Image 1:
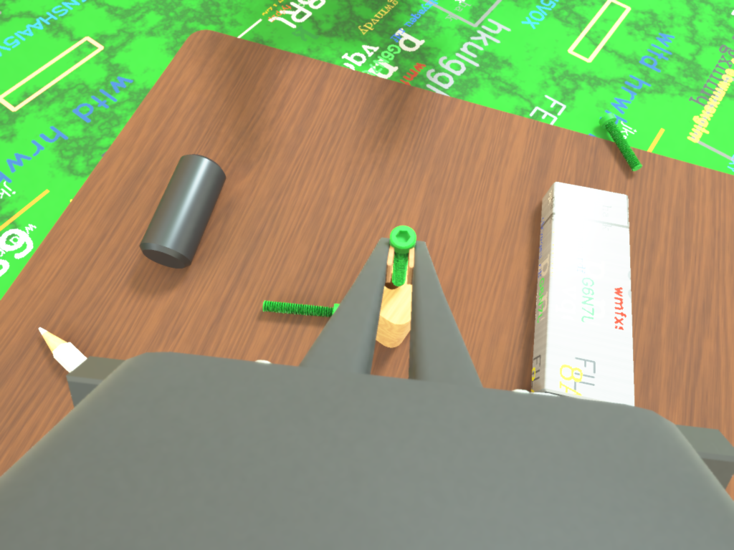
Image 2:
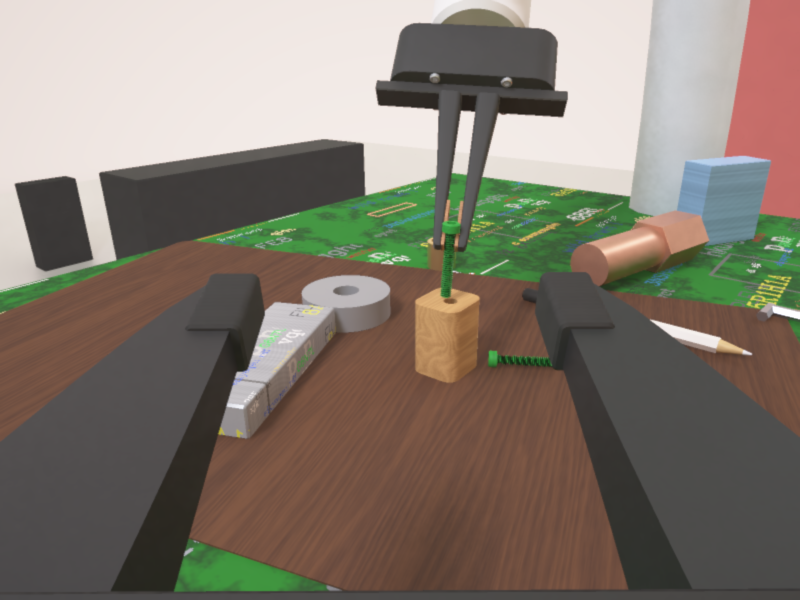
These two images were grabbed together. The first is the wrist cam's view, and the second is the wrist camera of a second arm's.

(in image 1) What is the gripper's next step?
Tilt the held object's top 3° to the right, pivoting on its tip. Move the held object 2.4 mm to the left. Then push it straight in.
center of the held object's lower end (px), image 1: [398, 280]
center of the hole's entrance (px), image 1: [391, 281]
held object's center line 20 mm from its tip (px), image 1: [401, 256]
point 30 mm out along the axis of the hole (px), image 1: [399, 244]
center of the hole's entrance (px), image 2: [450, 301]
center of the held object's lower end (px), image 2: [445, 295]
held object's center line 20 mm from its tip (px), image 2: [449, 253]
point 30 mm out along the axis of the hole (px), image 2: [452, 236]
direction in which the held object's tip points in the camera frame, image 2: [-0.05, 0.92, 0.39]
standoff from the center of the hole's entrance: 2.3 mm
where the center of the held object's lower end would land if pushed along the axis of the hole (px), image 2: [445, 300]
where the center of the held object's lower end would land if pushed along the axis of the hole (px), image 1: [398, 282]

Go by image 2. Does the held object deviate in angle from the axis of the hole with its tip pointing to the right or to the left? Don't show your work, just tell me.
left
